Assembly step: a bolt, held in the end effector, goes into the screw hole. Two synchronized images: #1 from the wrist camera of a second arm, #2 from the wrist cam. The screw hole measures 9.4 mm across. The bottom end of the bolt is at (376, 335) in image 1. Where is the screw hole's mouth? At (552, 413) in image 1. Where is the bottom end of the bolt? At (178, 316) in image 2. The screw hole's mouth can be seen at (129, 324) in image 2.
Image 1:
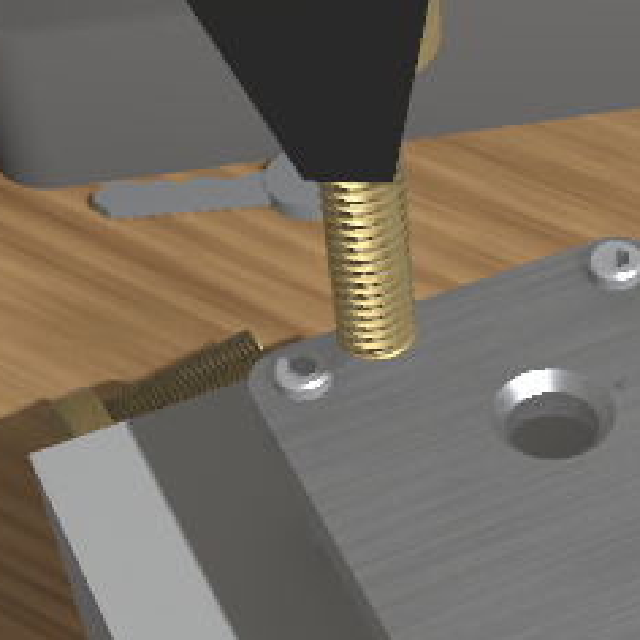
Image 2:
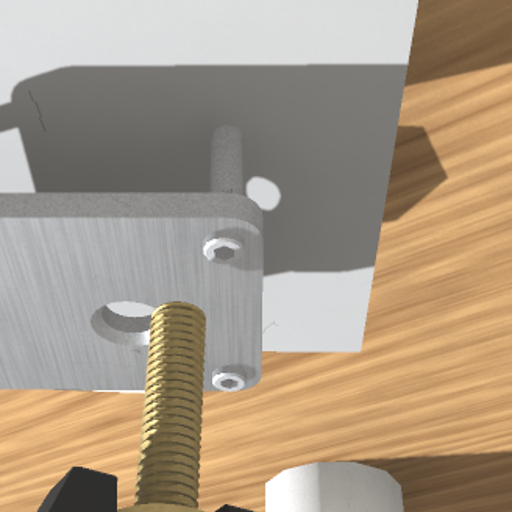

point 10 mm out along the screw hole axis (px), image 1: (553, 334)
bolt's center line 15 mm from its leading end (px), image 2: (172, 410)
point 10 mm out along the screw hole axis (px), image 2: (124, 378)
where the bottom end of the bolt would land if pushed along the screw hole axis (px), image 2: (182, 269)
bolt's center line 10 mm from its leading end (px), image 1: (368, 249)
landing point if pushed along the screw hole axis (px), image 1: (382, 401)

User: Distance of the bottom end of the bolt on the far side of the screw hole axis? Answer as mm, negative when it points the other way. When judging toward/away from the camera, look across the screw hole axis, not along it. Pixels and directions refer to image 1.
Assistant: 2.9

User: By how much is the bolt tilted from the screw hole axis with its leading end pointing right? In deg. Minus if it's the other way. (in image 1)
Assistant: 0

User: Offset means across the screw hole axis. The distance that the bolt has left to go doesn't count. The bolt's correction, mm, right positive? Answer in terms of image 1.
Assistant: 16.9 mm

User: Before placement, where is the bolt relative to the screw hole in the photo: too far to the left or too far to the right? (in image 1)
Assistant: It's too far to the left.
